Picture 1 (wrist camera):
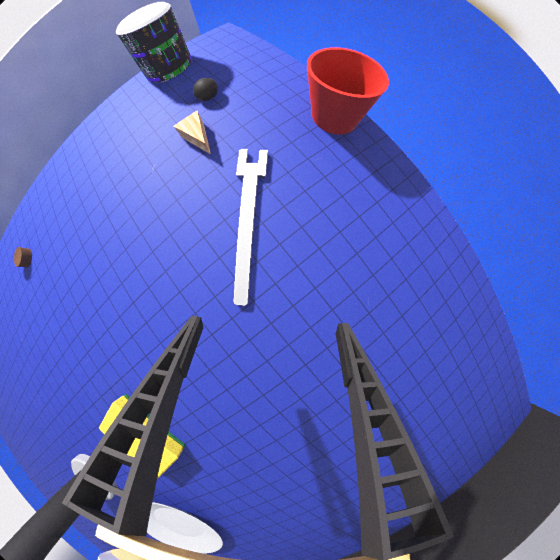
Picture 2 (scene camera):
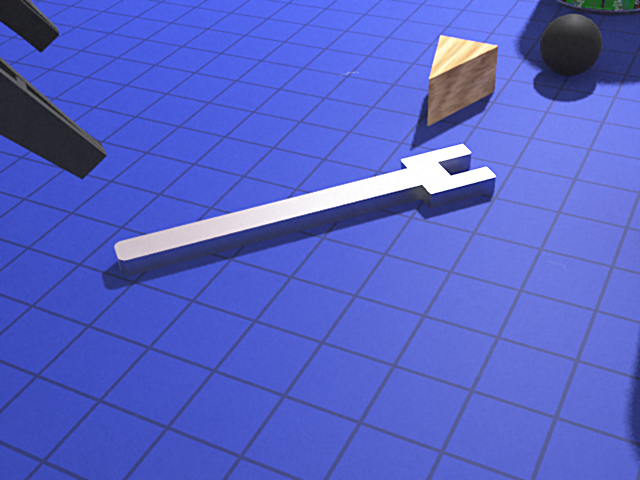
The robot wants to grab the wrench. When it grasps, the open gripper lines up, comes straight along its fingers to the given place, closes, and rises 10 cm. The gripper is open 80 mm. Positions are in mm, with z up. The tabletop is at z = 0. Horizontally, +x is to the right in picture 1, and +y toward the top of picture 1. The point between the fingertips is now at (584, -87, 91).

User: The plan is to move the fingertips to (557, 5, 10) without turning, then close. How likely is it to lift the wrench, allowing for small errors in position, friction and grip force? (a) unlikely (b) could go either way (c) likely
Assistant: a

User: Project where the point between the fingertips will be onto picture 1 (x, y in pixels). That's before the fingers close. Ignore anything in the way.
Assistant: (245, 212)

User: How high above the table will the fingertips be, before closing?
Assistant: 10 mm

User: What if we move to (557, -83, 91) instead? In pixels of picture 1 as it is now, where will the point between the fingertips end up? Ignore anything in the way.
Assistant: (223, 318)

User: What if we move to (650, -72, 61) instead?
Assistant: (362, 296)

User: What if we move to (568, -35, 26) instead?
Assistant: (253, 250)

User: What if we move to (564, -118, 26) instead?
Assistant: (249, 348)
